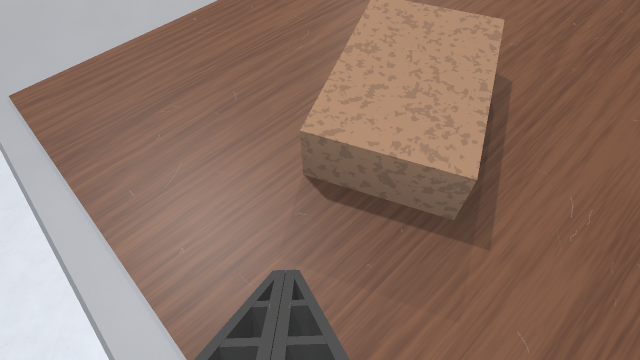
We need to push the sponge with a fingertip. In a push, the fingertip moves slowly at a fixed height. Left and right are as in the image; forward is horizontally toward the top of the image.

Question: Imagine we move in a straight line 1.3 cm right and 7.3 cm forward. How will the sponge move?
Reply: It slides, and turns clockwise by about 15° (seen from above).

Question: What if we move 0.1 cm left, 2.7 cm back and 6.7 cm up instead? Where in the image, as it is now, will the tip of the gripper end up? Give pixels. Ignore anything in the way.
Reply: (226, 306)

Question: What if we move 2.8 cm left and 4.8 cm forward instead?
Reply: (220, 161)

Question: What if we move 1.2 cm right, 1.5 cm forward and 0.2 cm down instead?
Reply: (324, 242)
